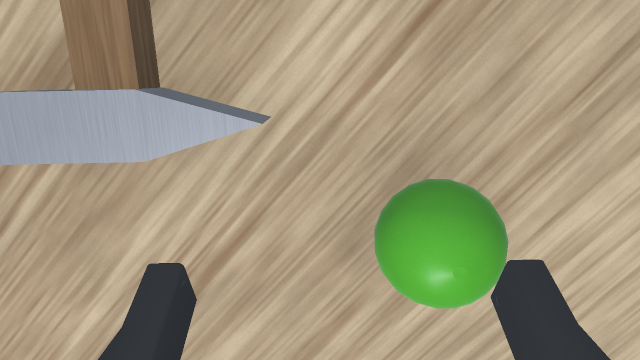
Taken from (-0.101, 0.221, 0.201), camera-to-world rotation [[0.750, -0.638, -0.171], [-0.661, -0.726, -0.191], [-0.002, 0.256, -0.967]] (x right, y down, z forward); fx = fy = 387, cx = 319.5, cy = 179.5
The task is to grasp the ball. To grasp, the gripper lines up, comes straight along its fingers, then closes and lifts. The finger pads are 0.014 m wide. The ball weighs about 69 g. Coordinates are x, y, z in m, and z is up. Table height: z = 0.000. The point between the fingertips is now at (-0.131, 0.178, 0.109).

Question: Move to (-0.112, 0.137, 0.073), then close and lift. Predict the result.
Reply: The fingers miss it, and close on air.

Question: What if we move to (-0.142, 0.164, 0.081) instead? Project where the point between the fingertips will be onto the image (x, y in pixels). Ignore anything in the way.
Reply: (340, 285)

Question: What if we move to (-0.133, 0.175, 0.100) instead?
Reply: (341, 276)

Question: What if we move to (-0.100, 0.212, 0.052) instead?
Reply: (339, 93)

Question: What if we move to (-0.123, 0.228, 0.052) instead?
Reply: (265, 103)

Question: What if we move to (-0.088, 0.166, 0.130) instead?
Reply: (552, 243)

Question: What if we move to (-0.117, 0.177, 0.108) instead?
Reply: (385, 250)

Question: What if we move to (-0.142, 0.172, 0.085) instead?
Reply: (325, 275)
